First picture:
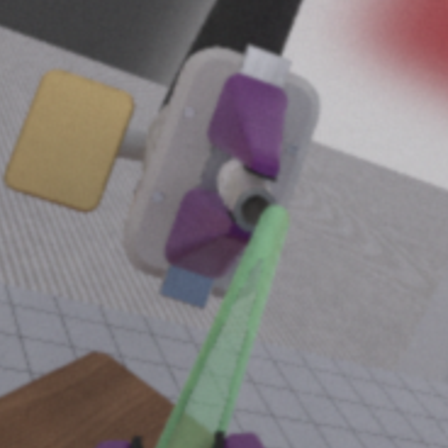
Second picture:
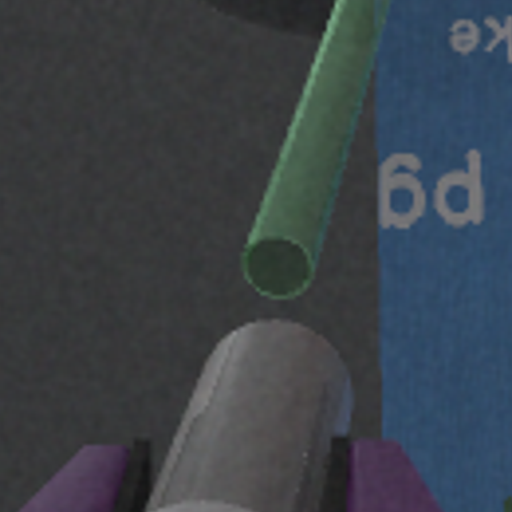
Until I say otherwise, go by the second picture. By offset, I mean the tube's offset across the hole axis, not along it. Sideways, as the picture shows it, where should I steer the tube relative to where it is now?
Further right
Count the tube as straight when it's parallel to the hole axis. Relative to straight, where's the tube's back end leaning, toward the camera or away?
It's leaning toward the camera.
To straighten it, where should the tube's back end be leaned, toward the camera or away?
It should be leaned away from the camera.
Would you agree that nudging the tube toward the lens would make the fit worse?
No
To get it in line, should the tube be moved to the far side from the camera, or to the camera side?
To the camera side, 1.9 mm.
